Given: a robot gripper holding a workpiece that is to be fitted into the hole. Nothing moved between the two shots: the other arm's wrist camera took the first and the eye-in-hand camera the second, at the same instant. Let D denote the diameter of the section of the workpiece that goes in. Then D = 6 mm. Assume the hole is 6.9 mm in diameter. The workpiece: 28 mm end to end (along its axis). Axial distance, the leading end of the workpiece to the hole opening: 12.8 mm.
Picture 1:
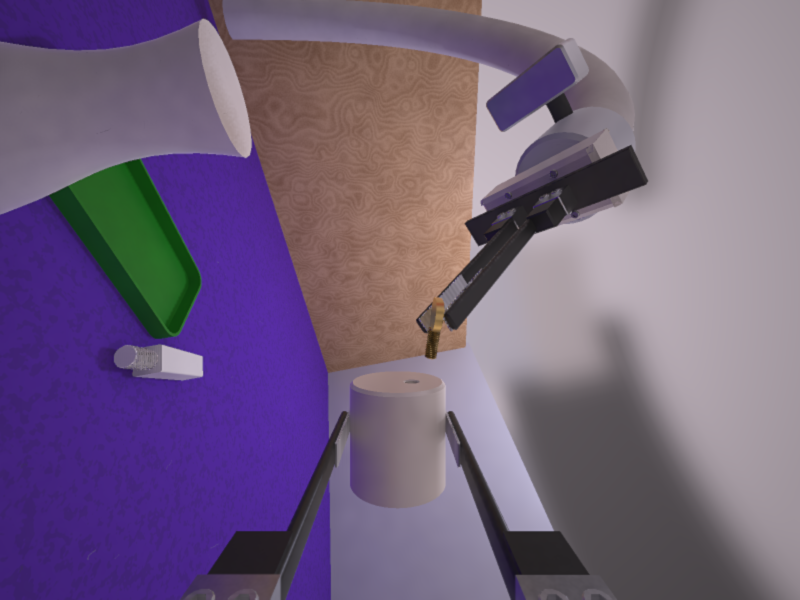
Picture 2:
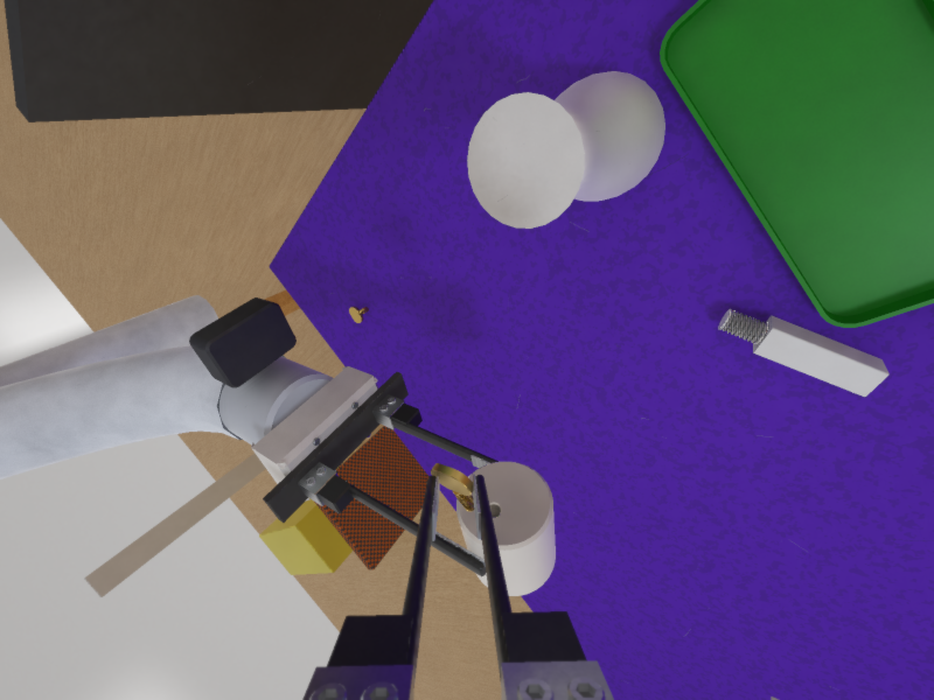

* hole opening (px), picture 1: (411, 381)
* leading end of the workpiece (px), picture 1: (430, 357)
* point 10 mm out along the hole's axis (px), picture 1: (411, 361)
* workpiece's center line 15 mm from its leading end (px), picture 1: (435, 327)
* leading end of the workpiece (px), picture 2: (471, 505)
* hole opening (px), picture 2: (493, 510)
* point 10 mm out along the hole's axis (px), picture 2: (490, 498)
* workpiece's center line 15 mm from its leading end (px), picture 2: (458, 487)
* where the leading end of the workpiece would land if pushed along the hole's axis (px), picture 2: (475, 521)
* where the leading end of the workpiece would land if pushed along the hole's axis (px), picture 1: (430, 383)

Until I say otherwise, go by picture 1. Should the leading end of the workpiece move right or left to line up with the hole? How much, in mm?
9.1 mm left

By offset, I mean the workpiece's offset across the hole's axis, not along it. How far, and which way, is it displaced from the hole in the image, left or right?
9.1 mm right

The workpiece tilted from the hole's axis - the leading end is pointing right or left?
left

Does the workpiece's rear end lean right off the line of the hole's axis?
yes

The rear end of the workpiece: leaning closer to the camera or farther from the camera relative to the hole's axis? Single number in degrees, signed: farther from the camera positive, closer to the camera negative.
-11.0

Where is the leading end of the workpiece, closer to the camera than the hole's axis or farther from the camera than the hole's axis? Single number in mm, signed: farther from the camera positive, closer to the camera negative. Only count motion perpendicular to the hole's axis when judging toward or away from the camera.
-4.3

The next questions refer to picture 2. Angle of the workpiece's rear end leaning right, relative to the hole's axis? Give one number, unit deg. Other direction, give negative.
-13.4

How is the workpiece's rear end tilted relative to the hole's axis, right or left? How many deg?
13.4° left
